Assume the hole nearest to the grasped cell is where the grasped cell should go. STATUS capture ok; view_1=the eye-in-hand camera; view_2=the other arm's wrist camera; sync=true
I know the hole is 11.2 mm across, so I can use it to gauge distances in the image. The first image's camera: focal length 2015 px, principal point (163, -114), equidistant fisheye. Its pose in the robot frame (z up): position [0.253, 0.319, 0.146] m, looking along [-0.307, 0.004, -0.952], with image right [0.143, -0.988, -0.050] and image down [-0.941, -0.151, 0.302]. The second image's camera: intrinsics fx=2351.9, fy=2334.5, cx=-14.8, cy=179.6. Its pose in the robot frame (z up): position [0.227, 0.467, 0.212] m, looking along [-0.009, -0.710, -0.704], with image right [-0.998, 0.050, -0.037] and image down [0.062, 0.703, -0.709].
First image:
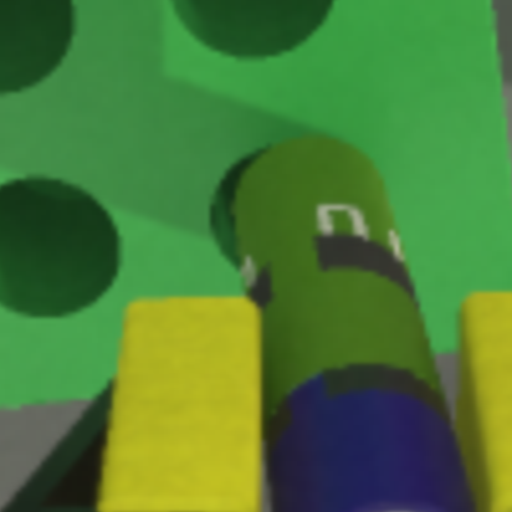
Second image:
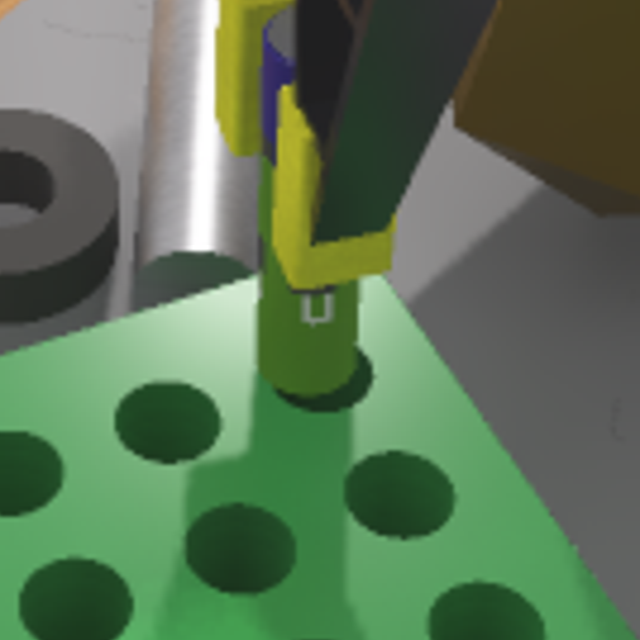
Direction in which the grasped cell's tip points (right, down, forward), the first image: [-0.02, -0.29, 0.96]
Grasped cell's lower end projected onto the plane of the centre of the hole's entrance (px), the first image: (309, 200)
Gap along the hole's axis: 1 mm
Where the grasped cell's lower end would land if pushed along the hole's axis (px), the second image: (305, 365)

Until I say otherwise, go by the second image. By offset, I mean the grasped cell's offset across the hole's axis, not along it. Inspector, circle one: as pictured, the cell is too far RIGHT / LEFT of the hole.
Left

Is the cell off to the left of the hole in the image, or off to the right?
It's off to the left.
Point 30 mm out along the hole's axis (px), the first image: (294, 459)
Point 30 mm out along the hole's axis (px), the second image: (339, 171)
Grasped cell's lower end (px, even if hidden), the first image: (310, 203)

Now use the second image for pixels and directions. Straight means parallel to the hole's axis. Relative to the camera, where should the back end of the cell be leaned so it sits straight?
Toward the camera

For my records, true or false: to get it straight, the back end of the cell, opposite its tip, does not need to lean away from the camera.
True
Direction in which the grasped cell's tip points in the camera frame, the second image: [0.06, 0.76, 0.65]
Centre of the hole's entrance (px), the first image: (291, 216)
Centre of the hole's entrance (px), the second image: (320, 372)
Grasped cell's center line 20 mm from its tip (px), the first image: (340, 350)
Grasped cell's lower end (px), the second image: (305, 362)
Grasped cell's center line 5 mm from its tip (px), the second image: (306, 328)

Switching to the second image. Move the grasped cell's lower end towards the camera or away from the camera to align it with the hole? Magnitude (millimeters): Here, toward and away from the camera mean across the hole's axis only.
1 mm towards
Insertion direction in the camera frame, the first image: [0.05, -0.30, 0.95]

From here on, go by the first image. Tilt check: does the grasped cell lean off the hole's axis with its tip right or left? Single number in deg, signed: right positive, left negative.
-4
